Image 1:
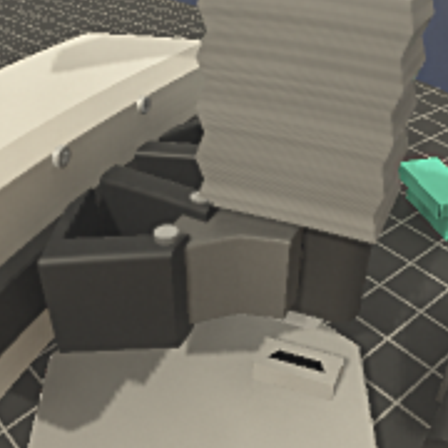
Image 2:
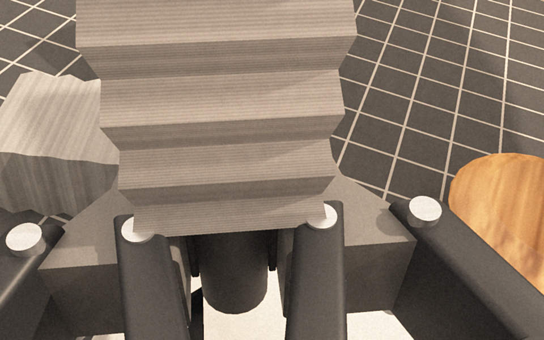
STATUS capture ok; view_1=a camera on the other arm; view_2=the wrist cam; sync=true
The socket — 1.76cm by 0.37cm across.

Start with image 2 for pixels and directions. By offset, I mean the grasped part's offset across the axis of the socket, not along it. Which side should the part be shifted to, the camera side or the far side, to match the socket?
The camera side, 1 mm.
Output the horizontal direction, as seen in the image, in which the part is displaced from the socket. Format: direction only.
right
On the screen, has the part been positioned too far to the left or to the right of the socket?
It has been positioned too far to the right.
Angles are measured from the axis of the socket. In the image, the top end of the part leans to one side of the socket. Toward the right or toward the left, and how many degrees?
Toward the left, 6.0°
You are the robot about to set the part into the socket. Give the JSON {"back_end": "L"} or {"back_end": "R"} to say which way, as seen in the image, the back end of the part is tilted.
{"back_end": "L"}
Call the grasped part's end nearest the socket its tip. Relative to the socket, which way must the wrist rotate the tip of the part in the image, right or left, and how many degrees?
Left, 6.0 degrees
